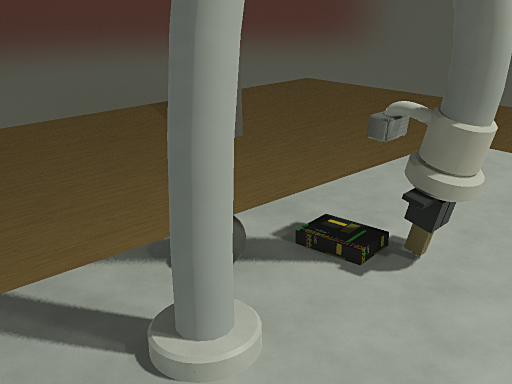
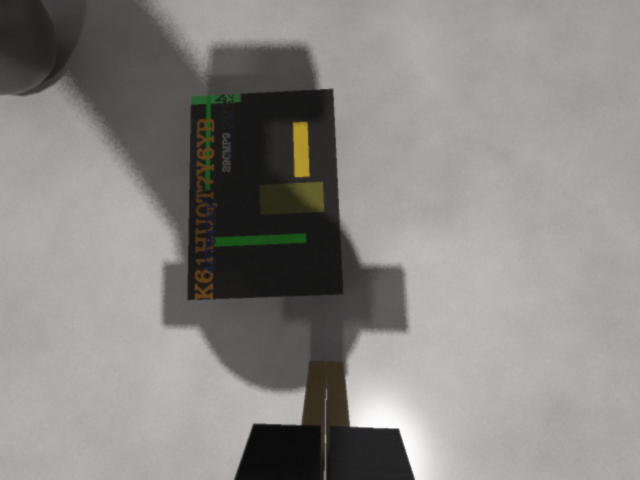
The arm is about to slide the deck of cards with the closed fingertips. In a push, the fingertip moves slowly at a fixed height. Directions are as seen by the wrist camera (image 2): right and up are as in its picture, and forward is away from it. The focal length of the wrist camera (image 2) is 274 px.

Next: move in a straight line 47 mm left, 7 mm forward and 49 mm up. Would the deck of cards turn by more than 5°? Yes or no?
Yes

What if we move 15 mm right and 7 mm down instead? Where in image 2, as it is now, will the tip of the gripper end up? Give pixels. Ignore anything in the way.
[364, 400]

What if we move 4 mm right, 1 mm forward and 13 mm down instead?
[336, 412]
